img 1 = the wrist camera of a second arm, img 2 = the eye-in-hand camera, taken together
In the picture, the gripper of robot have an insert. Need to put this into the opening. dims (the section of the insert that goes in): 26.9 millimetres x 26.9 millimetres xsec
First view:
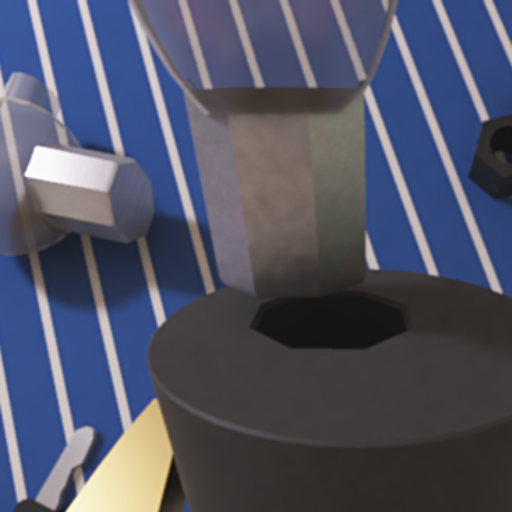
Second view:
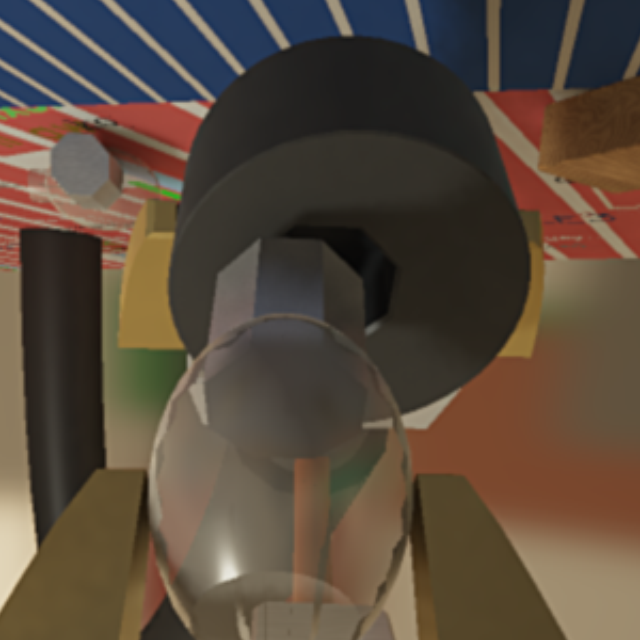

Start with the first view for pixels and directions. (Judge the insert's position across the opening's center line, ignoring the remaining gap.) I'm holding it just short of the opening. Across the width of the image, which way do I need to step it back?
To the right.
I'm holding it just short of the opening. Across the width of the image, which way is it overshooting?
To the left.
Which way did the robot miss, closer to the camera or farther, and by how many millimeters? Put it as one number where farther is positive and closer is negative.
+4.8 mm
